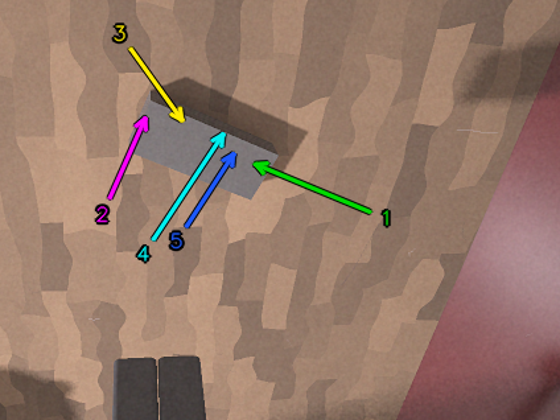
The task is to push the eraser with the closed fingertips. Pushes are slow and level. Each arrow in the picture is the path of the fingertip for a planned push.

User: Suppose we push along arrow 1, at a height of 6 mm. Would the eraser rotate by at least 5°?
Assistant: No
